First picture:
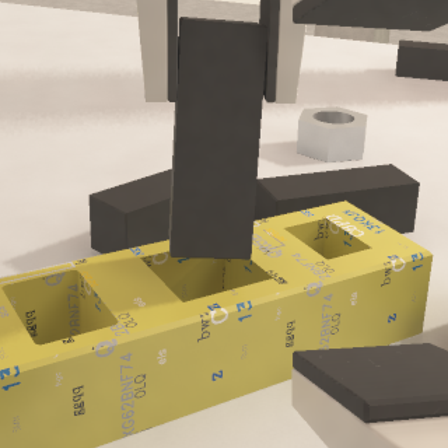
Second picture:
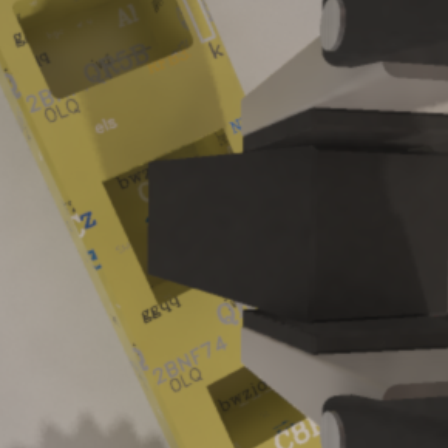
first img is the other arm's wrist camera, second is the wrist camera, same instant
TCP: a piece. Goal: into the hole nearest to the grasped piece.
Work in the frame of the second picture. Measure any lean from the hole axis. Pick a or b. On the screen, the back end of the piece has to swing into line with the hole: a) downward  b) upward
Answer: b
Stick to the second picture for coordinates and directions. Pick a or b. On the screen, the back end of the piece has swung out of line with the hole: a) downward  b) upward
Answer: a
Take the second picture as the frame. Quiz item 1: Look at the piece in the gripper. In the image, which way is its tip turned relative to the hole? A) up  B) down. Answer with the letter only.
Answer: A
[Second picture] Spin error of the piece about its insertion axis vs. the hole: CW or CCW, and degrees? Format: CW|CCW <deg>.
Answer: CW 25
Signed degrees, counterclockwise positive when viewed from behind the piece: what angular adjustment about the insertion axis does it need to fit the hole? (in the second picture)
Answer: +25
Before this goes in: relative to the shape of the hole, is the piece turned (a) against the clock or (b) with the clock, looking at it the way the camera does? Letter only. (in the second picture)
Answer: b
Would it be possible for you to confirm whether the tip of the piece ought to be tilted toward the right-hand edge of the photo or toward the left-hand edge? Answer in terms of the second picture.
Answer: It ought to be tilted toward the right-hand edge.
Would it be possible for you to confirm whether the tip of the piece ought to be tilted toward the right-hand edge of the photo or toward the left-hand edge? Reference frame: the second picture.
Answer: It ought to be tilted toward the right-hand edge.
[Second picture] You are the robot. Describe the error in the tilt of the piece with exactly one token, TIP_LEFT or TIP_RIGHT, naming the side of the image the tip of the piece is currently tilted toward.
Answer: TIP_LEFT
